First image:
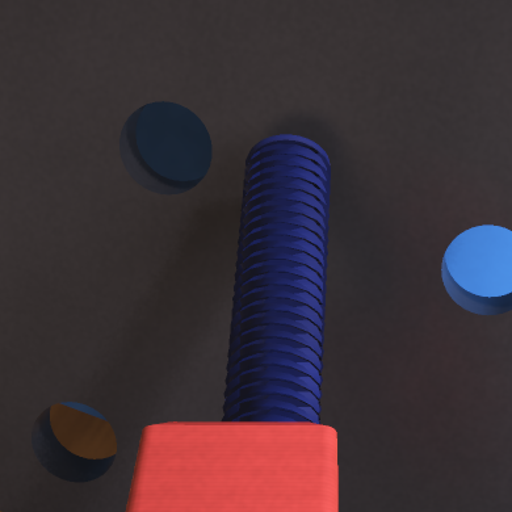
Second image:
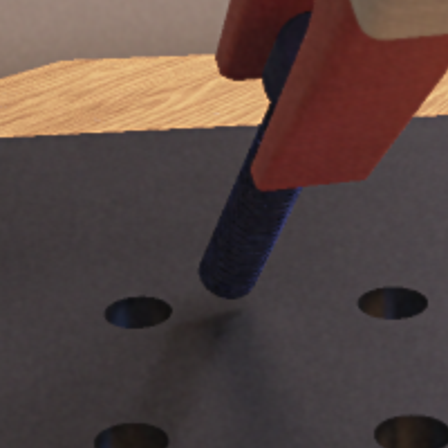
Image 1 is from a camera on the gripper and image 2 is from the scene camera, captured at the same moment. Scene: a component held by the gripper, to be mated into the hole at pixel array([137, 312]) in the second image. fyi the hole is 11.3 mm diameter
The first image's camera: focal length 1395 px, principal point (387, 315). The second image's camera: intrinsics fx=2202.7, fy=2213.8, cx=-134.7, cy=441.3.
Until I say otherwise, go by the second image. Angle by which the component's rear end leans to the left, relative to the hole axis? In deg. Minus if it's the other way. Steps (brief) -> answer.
Tip at (226, 275)
20 mm back along its center line: (258, 207)
If it were straight, that would be at (223, 163)
The difference has a component of 31.5 px to the right
At about 6.37 px/mm, that's 31.5 / 6.37 = 4.9 mm
Its rear end leans asin(4.9 / 20) = 14° that way, so its tip points to the left
Final answer: -14

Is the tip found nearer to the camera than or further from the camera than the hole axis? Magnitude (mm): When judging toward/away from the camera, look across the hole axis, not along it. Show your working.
The second image: tip at (226, 275), hole at (137, 312)
The first image: tip at (288, 162), hole at (165, 148)
Let g be the gap along the axis, d the offset away from the second image's camera, and s the offset to the right in the second image
s ≈ 14.8 mm
In the second image it looks 5.2 mm out along the axis: 0.88 g + 0.47 d - 0.01 s = 5.2
In the first image it looks -9.8 mm out along the axis: 0.32 g - 0.8 d - 0.51 s = -9.8
Solving: g = 3.8 mm, d = 4.3 mm
Final answer: 4.3 mm further

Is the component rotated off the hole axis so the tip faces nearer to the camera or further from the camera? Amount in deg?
31 degrees further
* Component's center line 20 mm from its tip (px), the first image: (279, 297)
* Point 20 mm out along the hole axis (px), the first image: (118, 187)
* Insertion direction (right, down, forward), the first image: [0.10, -0.32, 0.94]
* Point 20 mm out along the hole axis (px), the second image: (132, 202)
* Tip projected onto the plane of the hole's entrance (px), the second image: (227, 295)
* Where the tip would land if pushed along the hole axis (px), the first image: (293, 155)

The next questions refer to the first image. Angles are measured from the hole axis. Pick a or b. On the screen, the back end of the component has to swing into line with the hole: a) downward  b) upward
b

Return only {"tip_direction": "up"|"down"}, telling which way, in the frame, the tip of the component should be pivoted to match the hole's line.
{"tip_direction": "down"}

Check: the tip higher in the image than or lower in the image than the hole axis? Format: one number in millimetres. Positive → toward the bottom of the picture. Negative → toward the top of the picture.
0.6

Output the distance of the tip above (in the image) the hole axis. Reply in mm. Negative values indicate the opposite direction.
-0.6
